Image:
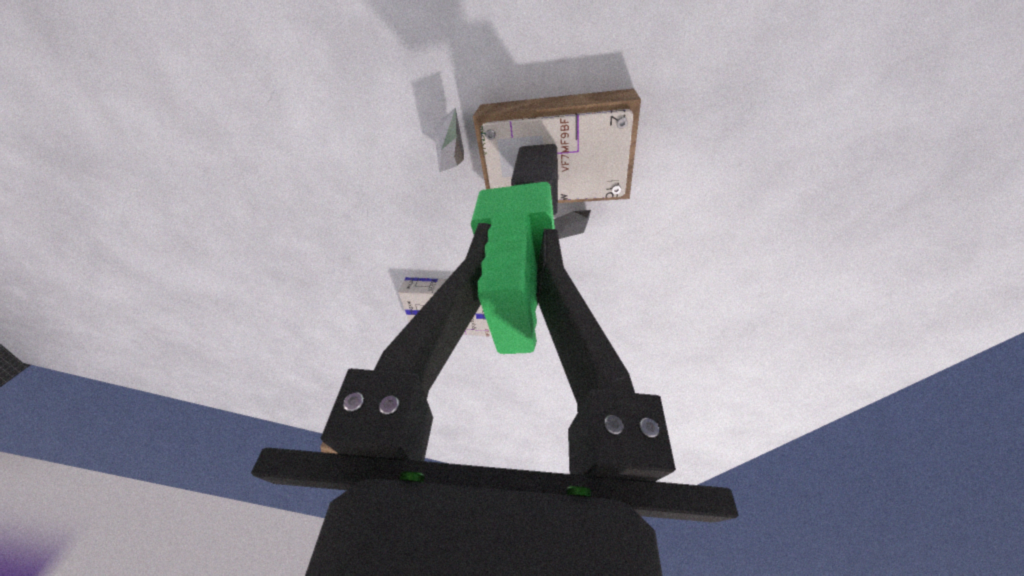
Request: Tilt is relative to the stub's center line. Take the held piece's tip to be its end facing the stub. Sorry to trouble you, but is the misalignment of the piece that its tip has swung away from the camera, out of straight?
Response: No
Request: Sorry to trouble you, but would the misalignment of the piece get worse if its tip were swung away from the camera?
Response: No
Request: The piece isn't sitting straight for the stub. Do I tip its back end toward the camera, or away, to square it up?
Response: Toward
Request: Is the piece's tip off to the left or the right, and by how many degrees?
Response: The left, 3°
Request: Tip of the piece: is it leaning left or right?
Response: Left.
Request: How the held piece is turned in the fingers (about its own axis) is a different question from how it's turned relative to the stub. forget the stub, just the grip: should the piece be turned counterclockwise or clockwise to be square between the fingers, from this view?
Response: clockwise
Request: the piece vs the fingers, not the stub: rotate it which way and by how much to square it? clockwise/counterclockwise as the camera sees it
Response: clockwise, 13°
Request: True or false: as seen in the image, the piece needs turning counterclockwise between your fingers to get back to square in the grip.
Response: False
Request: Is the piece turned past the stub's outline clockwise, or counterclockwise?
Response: counterclockwise
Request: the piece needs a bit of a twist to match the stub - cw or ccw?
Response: cw
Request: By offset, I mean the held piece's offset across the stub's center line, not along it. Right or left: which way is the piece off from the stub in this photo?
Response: It's off to the left.
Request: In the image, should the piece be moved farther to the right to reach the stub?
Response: Yes
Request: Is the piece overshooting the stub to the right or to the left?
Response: left
